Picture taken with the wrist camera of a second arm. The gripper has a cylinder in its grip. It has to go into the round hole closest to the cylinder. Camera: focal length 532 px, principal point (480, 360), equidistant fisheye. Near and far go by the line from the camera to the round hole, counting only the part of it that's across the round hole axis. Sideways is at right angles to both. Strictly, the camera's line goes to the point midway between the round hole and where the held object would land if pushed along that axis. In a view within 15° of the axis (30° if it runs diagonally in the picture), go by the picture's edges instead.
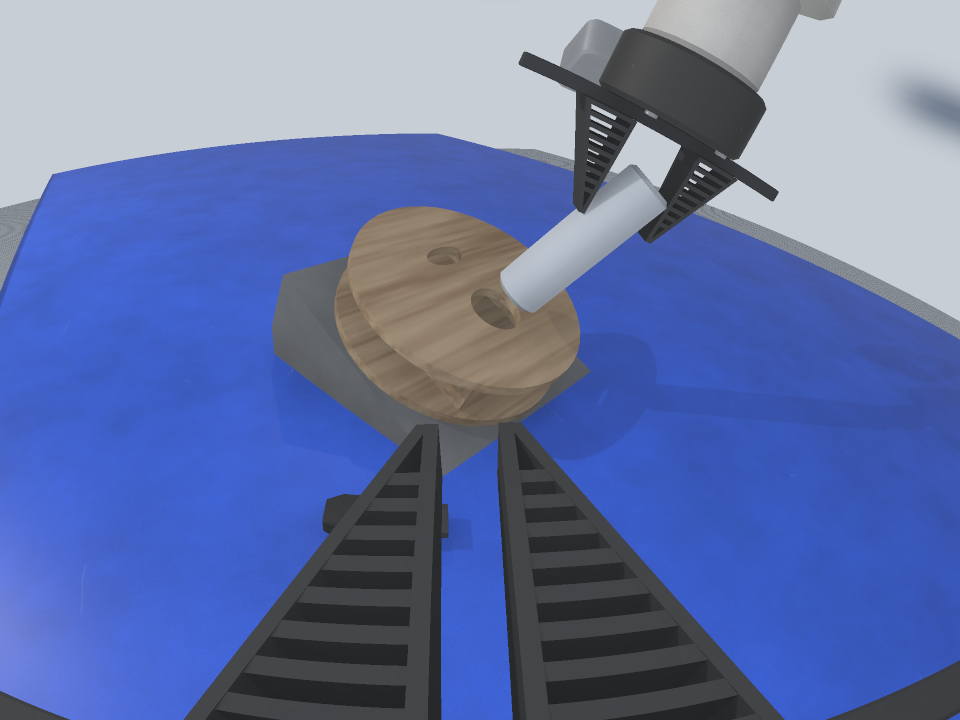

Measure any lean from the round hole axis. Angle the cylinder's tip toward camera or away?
away
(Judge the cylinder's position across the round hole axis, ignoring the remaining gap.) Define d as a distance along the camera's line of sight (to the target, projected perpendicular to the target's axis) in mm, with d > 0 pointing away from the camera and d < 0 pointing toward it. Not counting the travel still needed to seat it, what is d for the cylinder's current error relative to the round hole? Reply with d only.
7.7
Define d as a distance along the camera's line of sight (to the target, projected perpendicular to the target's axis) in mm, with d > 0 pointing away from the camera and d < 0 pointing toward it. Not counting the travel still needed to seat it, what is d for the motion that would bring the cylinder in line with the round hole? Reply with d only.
-7.7
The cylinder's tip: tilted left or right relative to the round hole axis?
Left
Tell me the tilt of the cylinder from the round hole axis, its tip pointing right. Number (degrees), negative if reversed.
-15.9
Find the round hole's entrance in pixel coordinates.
(496, 308)
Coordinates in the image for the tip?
(515, 294)
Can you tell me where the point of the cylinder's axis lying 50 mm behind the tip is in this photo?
(599, 225)
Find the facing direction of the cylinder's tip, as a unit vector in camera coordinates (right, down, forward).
[-0.70, 0.55, 0.45]
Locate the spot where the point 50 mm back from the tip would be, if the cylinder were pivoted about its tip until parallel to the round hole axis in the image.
(571, 210)
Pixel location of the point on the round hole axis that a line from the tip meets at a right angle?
(503, 297)
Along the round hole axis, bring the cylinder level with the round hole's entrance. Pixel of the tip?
(508, 304)
